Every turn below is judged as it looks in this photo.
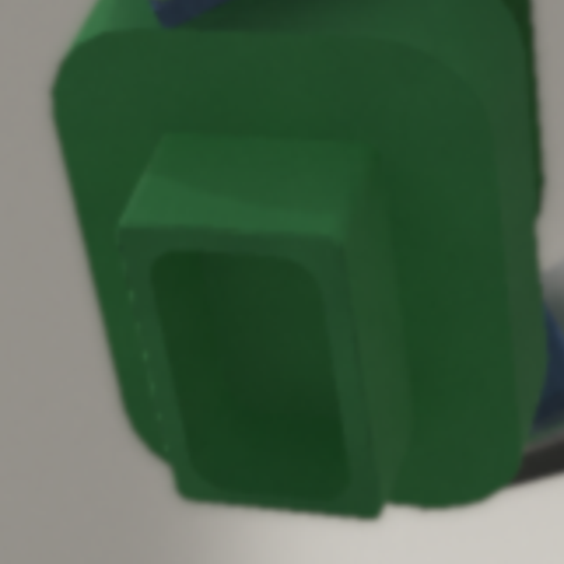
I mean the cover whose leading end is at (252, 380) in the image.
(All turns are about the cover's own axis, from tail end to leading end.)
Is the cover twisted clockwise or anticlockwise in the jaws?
Clockwise
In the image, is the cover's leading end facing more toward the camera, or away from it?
Toward
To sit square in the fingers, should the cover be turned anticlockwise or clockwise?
Anticlockwise
